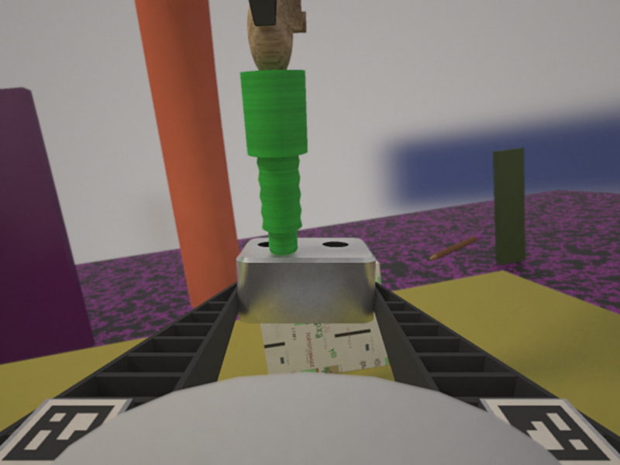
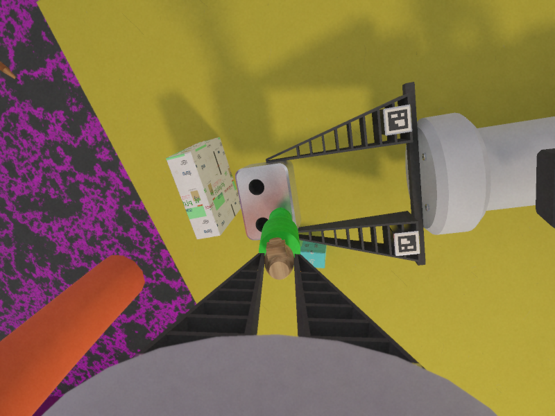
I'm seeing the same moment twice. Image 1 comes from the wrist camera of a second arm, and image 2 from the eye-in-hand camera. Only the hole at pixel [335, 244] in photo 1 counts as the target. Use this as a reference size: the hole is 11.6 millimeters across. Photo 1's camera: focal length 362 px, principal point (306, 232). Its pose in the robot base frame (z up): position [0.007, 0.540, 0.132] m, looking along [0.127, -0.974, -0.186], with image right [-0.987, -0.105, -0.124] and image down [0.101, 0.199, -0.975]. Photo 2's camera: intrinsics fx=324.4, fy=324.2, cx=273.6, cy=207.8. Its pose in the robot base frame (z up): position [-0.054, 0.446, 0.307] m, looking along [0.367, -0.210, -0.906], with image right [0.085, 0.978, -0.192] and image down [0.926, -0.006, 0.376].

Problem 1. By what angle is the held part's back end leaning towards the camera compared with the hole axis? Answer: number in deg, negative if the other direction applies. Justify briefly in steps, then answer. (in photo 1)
If it were straight, the held part would be seen about 76° from end-on
It's seen about 66° from end-on
Its back end leans 76 - 66 = 10° nearer to the camera, so its tip points further from the camera
Answer: 10
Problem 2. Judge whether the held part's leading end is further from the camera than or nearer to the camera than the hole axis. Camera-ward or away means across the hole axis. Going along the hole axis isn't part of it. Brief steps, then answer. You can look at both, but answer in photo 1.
Photo 1: tip at (283, 249), hole at (335, 244)
Photo 2: tip at (280, 214), hole at (256, 187)
Let g be the gap along the axis, d the offset away from photo 1's camera, and s the offset to the right in photo 1
s ≈ -21.5 mm
In photo 1 it looks -2.5 mm out along the axis: 0.97 g + 0.22 d + 0.02 s = -2.5
In photo 2 it looks -1.6 mm out along the axis: 0.33 g + 0.82 d - 0.46 s = -1.6
Solving: g = 1.1 mm, d = -14.5 mm
Answer: nearer
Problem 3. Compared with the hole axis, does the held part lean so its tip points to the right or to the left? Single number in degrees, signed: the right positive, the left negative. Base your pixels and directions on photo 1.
2
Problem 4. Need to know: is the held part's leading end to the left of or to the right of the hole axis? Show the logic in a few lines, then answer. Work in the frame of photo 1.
Tip at (283, 249), hole at (335, 244)
Gap along the axis ≈ 1.1 mm
Pushed straight in, it lands at (283, 252)
Its miss has a component of 51.6 px to the left
Scale that way ≈ 2.4 px/mm
Offset = 51.6 / 2.4 = 21.5 mm
Answer: left
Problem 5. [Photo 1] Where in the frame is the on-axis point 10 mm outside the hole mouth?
(335, 221)
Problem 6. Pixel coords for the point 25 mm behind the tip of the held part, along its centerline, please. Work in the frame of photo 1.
(279, 188)
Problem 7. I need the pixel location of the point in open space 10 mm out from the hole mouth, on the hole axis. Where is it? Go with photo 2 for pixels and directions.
(252, 190)
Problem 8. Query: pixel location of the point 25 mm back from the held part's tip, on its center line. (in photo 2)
(280, 226)
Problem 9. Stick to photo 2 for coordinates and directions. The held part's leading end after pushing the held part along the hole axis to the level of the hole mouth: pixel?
(280, 214)
